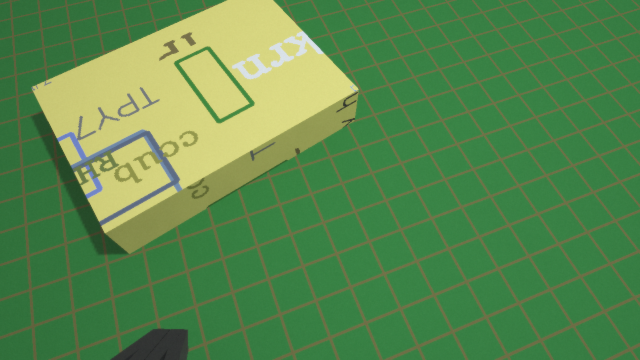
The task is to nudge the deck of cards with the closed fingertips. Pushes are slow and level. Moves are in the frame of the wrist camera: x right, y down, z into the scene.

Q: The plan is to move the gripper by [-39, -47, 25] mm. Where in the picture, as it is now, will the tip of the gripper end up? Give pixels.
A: [73, 160]

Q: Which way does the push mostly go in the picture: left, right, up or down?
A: up

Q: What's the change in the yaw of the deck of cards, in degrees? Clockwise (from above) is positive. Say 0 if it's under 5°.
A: 28
